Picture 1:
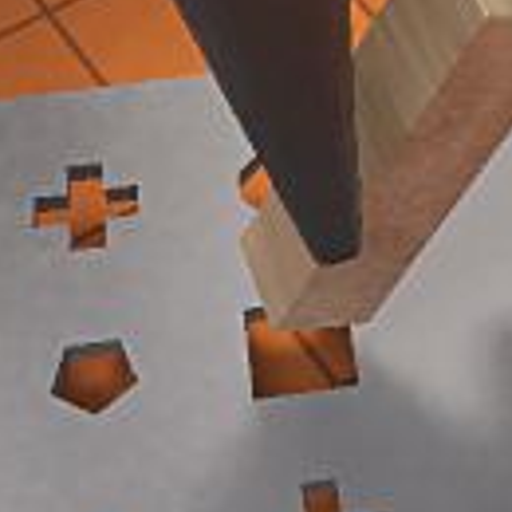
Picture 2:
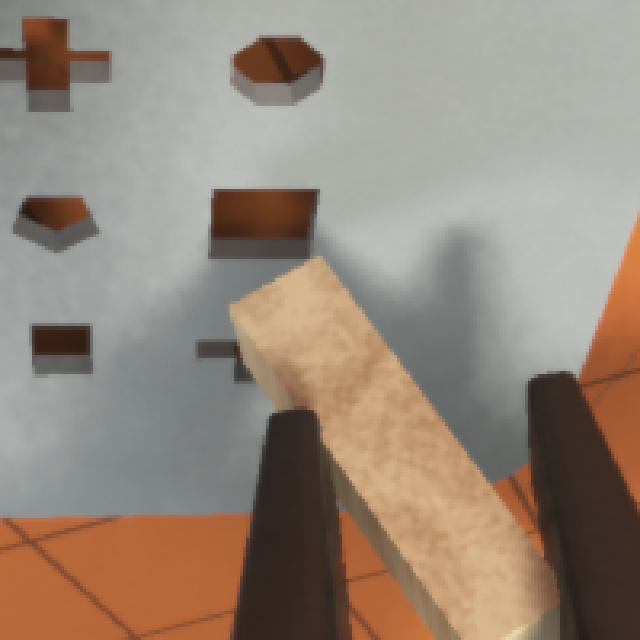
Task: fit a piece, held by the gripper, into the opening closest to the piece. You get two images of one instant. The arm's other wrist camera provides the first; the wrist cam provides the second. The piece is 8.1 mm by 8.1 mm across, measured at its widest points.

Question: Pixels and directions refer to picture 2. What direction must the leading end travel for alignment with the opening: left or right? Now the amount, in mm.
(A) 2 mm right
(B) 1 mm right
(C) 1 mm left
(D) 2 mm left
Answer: C
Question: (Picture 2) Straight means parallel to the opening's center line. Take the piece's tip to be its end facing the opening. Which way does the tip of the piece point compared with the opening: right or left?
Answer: Left
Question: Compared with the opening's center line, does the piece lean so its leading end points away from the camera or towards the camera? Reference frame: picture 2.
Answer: Towards
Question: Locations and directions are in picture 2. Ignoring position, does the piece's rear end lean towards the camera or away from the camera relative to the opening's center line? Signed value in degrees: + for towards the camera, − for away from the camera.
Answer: -3
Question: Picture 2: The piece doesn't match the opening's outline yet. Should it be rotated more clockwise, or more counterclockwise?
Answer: It should be rotated more clockwise.
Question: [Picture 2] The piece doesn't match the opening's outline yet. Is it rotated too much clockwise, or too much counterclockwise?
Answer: It's rotated too much counterclockwise.
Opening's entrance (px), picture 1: [300, 346]
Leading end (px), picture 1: [302, 283]
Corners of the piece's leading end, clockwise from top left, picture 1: [238, 242], [331, 236], [366, 324], [271, 333]
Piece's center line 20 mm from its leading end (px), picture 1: [415, 116]
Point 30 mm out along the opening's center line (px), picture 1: [273, 110]
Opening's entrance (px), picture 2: [262, 224]
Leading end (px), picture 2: [280, 308]
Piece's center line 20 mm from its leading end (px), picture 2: [416, 499]
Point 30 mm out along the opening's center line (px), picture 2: [292, 544]
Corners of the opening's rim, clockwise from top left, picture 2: [212, 187], [319, 189], [310, 259], [208, 258]
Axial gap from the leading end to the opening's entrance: 9 mm
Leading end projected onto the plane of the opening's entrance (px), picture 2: [271, 222]
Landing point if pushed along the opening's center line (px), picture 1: [308, 342]
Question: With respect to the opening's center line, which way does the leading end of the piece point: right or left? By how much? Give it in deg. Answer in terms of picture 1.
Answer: 26 deg left
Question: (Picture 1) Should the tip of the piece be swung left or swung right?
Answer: It should be swung right.
